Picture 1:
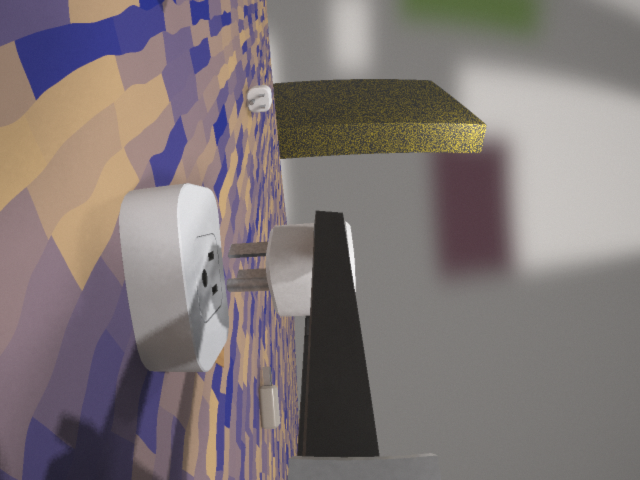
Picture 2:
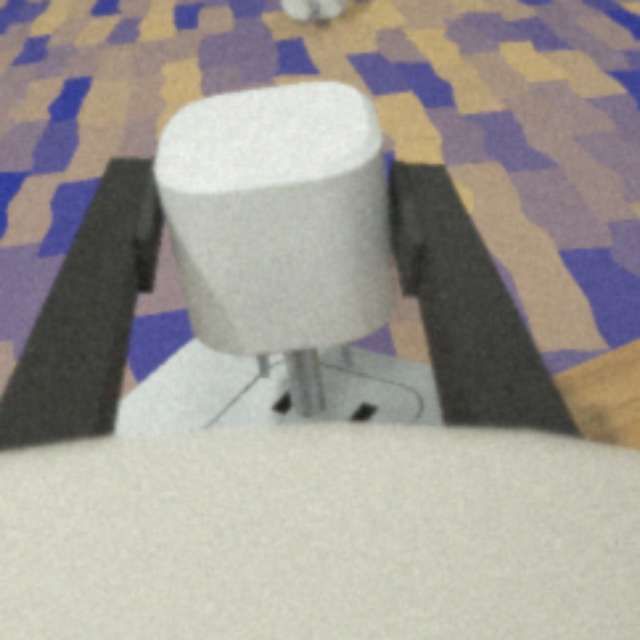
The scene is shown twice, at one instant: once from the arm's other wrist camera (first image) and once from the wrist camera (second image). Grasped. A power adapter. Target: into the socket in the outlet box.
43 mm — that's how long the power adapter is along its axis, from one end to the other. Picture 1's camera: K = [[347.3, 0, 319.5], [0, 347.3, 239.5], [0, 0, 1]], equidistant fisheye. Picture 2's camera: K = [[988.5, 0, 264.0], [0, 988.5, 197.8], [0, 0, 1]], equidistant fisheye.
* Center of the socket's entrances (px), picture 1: [209, 275]
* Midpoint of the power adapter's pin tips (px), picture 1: [230, 273]
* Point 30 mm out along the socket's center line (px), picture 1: [292, 269]
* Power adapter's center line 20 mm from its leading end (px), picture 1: [285, 270]
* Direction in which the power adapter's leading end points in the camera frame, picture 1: [-1.00, 0.07, 0.04]
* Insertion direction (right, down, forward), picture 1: [-1.00, 0.07, -0.04]
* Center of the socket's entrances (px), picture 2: [307, 427]
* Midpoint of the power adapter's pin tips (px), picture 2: [307, 383]
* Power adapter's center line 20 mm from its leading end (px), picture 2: [290, 274]
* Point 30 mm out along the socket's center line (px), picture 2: [289, 259]
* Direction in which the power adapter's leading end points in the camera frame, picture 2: [0.15, 0.86, 0.49]
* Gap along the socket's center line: 7.9 mm
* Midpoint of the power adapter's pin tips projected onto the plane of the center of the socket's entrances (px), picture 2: [311, 423]
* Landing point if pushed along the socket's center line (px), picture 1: [210, 275]

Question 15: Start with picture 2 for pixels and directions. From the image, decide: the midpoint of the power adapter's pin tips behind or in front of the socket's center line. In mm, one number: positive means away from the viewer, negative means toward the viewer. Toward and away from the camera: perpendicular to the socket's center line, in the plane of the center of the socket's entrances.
0.8

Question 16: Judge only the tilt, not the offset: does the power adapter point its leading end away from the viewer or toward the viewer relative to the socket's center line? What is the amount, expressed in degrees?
4° away

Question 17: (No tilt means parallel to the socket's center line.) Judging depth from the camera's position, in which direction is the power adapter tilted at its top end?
Toward the camera's position

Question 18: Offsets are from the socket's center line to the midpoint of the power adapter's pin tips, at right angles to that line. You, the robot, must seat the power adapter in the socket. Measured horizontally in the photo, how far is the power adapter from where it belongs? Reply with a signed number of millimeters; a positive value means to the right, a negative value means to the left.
+0.7 mm

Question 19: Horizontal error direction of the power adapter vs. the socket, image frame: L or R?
R

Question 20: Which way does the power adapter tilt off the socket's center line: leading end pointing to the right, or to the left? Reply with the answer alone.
Right

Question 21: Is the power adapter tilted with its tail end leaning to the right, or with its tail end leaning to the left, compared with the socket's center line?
Left

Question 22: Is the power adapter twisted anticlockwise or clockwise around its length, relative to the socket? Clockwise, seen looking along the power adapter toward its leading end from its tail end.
Anticlockwise

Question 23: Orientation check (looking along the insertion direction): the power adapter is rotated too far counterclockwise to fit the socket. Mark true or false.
True

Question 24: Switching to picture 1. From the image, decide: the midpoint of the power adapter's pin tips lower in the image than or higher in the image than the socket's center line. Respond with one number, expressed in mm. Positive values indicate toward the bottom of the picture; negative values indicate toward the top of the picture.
-0.1
